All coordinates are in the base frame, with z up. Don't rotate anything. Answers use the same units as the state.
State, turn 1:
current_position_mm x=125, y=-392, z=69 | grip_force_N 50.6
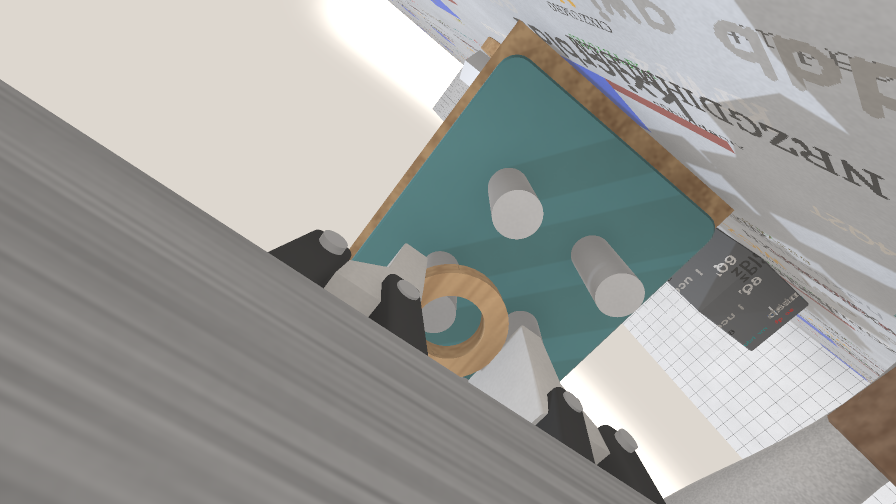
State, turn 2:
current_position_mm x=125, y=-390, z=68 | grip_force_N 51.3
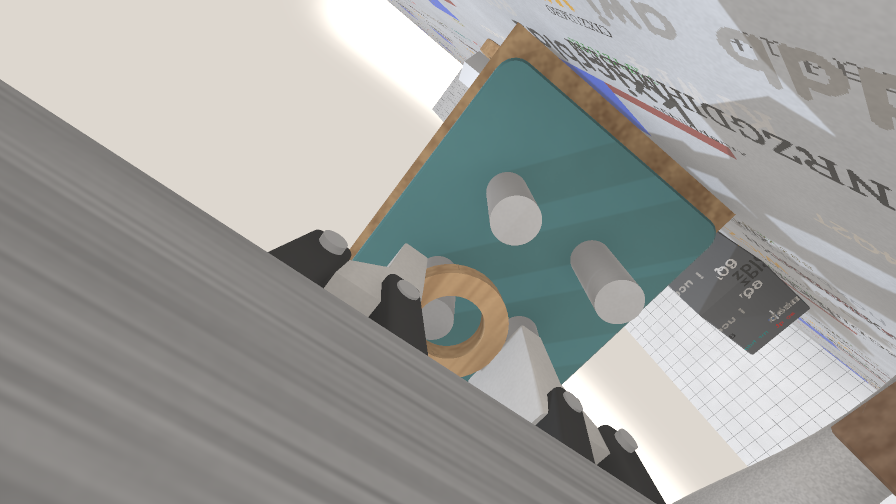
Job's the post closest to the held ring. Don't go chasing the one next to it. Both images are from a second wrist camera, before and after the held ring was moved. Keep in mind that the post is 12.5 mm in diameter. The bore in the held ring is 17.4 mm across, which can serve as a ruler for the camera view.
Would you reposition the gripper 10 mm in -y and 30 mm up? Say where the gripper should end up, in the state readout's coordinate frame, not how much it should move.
x=125, y=-400, z=98
